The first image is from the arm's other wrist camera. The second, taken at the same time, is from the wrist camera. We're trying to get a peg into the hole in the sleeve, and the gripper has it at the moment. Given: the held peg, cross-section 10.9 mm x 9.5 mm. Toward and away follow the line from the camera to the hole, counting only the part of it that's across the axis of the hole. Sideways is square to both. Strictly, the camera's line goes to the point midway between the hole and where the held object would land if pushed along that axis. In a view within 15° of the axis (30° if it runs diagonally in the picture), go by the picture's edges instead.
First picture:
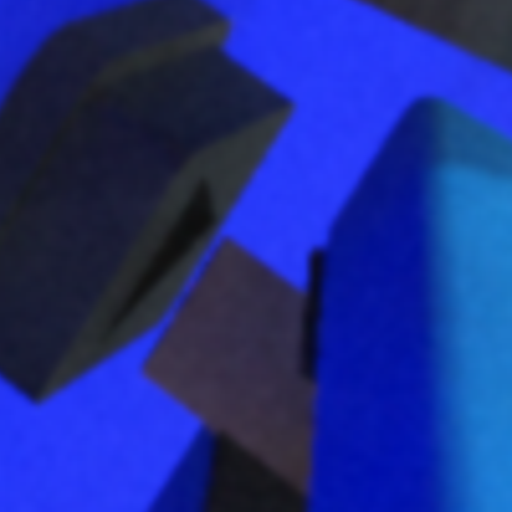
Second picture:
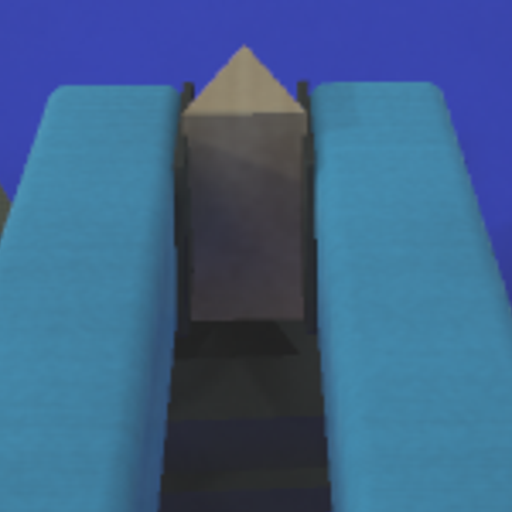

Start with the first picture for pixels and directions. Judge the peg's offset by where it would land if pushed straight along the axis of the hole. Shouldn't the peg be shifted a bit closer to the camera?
Yes
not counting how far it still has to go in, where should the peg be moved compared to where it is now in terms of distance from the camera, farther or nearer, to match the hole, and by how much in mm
nearer, 1.8 mm
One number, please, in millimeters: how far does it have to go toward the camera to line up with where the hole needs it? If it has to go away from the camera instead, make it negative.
+1.8 mm
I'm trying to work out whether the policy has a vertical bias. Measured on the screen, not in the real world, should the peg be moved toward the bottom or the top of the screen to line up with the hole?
Top
